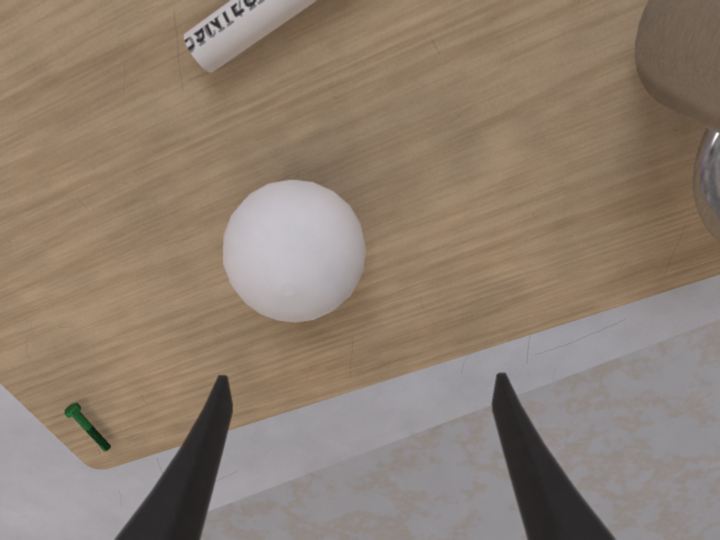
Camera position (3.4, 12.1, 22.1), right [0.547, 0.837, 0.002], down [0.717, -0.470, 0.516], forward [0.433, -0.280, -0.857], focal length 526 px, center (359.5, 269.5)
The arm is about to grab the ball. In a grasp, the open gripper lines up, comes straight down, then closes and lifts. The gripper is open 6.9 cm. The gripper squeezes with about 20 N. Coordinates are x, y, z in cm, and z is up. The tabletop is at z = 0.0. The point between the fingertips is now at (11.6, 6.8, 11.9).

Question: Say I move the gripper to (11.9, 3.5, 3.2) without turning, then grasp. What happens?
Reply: It's held firmly, and lifts cleanly.

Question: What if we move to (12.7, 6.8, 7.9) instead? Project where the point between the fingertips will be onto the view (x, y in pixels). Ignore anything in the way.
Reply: (378, 324)

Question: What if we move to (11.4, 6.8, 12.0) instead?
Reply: (358, 386)

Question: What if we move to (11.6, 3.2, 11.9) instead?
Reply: (254, 442)
